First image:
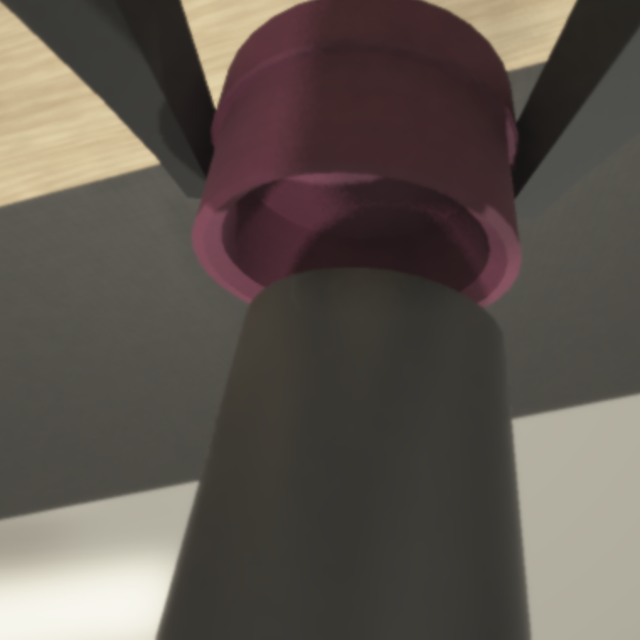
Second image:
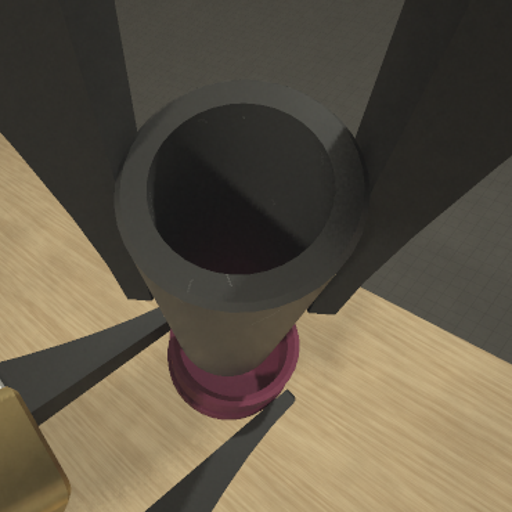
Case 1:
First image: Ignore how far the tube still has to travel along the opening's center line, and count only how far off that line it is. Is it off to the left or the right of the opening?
right

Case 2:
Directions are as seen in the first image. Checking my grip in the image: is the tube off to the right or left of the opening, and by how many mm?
Right, 3 mm

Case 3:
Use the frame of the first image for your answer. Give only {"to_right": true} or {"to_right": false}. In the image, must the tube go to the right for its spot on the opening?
{"to_right": false}

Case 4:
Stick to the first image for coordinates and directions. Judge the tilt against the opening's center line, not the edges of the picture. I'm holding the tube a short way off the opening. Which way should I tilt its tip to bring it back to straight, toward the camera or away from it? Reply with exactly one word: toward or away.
toward

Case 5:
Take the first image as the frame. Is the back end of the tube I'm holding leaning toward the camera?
Yes.

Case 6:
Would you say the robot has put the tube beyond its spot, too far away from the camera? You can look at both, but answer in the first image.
No

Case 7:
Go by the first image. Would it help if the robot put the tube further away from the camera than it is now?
Yes

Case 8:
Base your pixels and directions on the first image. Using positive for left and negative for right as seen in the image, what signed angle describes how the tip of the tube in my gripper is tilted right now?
-2°
